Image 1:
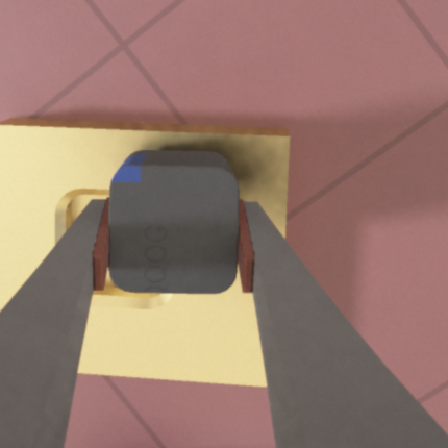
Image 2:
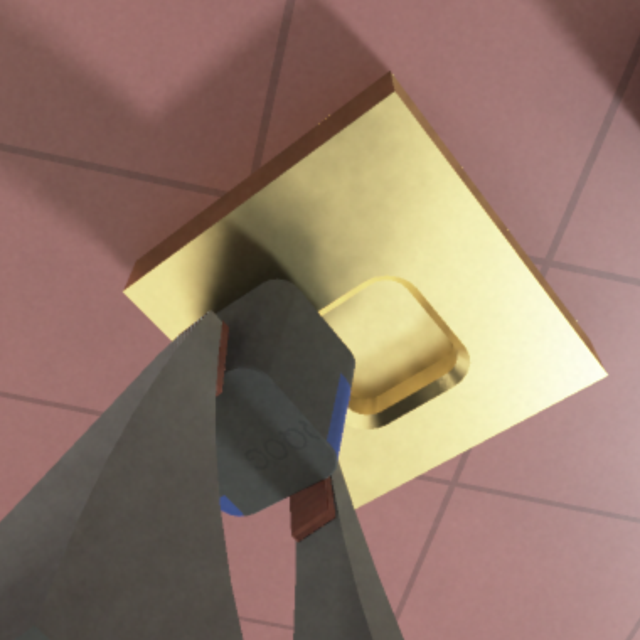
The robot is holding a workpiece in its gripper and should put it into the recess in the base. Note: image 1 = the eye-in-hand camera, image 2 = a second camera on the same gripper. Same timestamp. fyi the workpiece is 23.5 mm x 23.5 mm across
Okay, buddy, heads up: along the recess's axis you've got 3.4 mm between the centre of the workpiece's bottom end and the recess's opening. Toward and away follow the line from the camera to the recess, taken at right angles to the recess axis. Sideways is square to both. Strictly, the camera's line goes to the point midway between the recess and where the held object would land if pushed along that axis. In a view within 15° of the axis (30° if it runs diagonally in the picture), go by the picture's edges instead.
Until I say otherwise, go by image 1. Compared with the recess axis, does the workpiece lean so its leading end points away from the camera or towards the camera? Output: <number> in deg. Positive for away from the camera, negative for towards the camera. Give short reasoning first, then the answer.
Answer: If it were straight, the workpiece would be seen about 17° from end-on
It's seen about 10° from end-on
Its back end leans 17 - 10 = 7° towards the camera, so its leading end points away from the camera
Answer: 7
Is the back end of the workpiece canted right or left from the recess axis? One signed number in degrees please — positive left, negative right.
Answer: -3
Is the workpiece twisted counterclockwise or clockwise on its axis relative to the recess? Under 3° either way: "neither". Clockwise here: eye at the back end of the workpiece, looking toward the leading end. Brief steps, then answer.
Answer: Across its leading end, its midline runs from (122, 202) to (229, 204)
Matched to the recess, that would run from (122, 202) to (229, 205)
So it's rolled about 0°
Answer: neither
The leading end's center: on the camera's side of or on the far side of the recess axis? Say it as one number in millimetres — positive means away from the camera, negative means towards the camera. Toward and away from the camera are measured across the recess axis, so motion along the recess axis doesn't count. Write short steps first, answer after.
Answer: Image 1: leading end at (175, 203), recess at (114, 249)
Image 2: leading end at (273, 350), recess at (376, 357)
Let g be the gap along the axis, d the offset away from image 1's camera, and s the offset to the right in image 1
s ≈ 7.3 mm
In image 1 it looks -15.2 mm out along the axis: 0.38 g + 0.92 d - 0.06 s = -15.2
In image 2 it looks -2.6 mm out along the axis: 0.57 g - 0.08 d - 0.82 s = -2.6
Solving: g = 3.5 mm, d = -17.5 mm
Answer: -17.5
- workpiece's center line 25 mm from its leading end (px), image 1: (173, 228)
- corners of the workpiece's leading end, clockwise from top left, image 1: (122, 149), (230, 151), (227, 257), (121, 255)
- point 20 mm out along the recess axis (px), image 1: (95, 282)
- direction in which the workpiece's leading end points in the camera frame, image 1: [0.00, -0.07, 1.00]
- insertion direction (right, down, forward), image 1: [0.10, -0.15, 0.98]
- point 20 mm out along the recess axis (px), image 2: (382, 427)
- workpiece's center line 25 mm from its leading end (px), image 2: (243, 438)
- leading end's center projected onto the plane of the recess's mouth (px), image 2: (275, 339)
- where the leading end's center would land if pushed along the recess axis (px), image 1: (177, 199)
